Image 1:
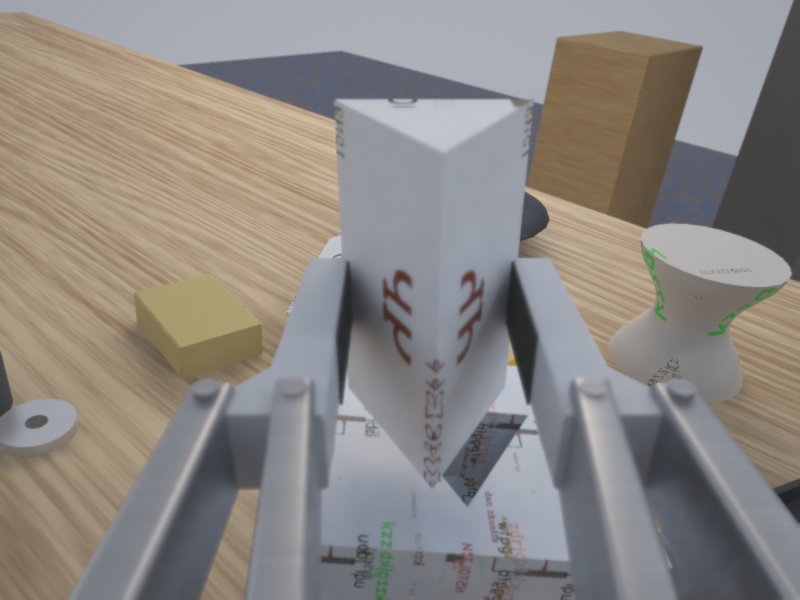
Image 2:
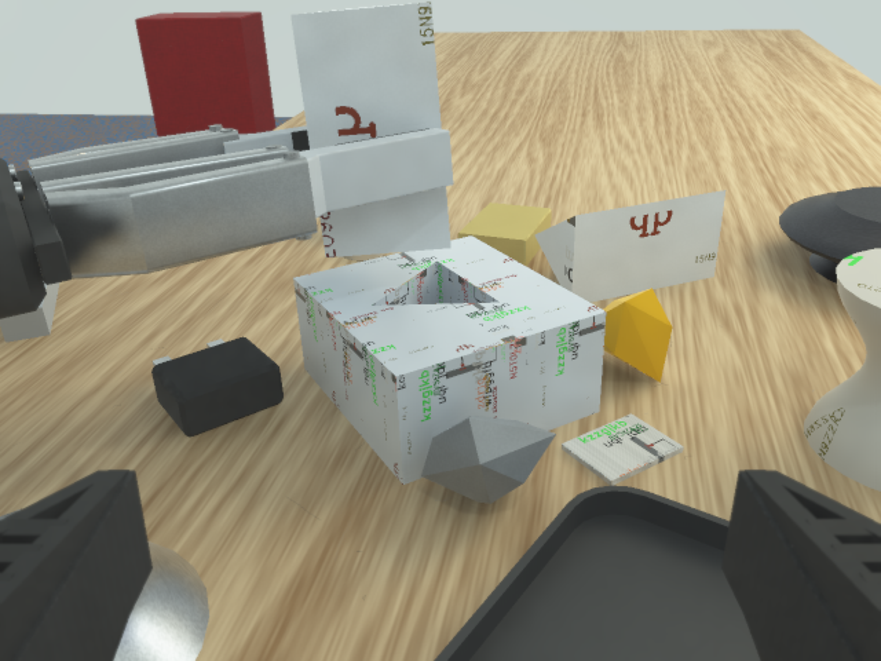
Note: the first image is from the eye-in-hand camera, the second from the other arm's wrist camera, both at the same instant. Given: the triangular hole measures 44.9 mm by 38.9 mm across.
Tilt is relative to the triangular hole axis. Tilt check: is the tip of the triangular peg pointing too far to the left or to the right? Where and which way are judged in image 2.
right

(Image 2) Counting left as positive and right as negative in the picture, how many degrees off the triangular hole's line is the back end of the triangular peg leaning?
3°

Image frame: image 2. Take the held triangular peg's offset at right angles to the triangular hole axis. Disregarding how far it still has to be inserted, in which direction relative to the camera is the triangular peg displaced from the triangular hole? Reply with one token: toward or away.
away

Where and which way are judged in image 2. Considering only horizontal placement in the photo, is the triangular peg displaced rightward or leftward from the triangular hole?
It's displaced leftward.

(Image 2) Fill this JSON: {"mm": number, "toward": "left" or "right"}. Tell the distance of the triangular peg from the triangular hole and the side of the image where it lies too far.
{"mm": 15.5, "toward": "left"}

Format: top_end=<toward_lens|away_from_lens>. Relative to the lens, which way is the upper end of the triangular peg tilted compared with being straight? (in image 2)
top_end=away_from_lens
